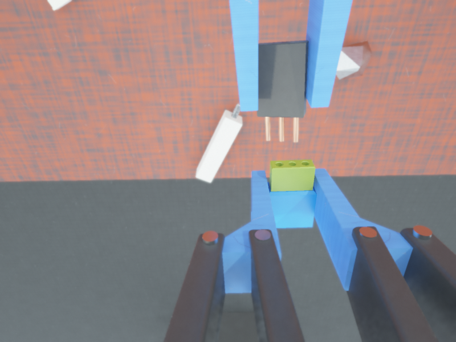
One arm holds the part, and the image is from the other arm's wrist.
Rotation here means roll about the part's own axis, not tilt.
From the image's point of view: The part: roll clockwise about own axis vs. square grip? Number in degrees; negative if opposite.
20

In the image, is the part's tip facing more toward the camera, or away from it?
away
